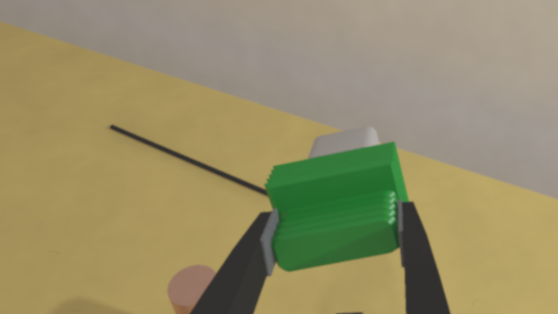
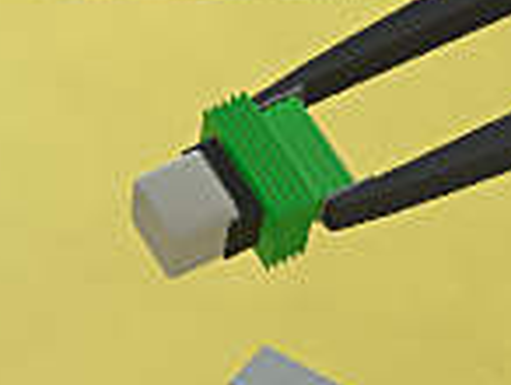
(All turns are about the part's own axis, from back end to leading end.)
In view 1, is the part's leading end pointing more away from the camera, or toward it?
Away
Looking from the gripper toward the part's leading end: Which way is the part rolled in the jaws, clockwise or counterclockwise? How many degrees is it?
Counterclockwise, 7.8°
